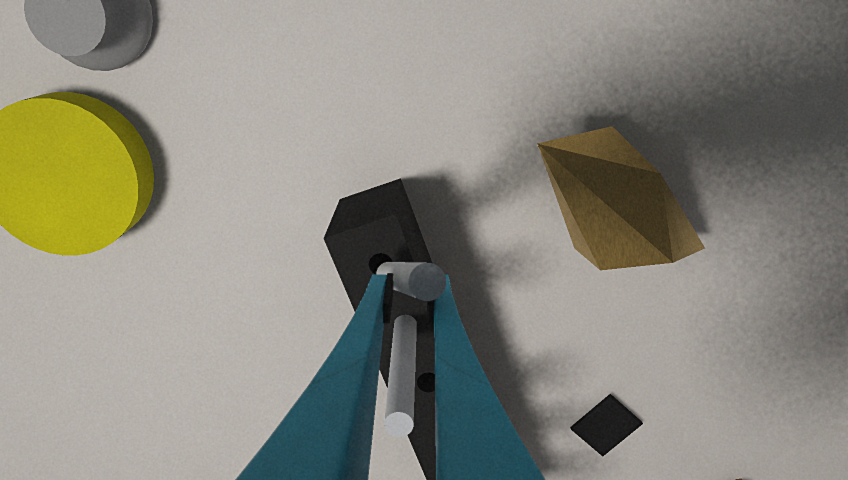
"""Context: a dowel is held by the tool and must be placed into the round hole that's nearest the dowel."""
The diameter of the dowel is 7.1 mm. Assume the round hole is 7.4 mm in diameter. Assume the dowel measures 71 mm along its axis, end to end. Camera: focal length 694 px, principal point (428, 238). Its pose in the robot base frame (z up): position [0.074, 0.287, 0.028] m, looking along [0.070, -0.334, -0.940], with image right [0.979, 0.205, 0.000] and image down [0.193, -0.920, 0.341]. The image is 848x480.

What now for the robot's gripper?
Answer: Swing the dowel's back end 6° to the left and 23° away from the viewer, pivoting on its tip. Move the dowel 2.7 mm to the left and 2.0 mm away from the viewer. Then guide it straight in.

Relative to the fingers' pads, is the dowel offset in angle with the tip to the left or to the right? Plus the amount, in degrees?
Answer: Left, 9°

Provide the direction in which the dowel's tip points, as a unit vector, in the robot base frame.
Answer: [-0.08, -0.39, -0.92]

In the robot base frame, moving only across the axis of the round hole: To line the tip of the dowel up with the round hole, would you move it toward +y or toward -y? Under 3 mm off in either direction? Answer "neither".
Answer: neither

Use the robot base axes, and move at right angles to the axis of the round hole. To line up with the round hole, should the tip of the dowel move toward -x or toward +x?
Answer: -x

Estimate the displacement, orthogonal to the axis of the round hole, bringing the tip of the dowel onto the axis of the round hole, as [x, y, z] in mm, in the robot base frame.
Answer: [-2.6, -2.1, 0.0]

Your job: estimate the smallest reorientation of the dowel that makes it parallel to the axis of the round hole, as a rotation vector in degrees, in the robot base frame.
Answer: [23, -5, 0]

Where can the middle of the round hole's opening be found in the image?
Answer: (380, 264)

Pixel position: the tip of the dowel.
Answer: (388, 274)

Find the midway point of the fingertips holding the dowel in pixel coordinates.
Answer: (410, 281)

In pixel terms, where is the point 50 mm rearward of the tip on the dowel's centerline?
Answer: (412, 278)

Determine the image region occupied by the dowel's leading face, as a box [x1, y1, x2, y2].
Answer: [376, 261, 401, 286]

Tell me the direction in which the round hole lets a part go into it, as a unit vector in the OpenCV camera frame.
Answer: [0.00, -0.34, 0.94]

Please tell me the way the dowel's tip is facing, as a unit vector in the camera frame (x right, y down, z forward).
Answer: [-0.16, 0.03, 0.99]

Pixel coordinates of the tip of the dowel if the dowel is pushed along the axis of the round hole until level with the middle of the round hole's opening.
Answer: (390, 259)

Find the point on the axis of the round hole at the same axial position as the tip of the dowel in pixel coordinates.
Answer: (378, 279)
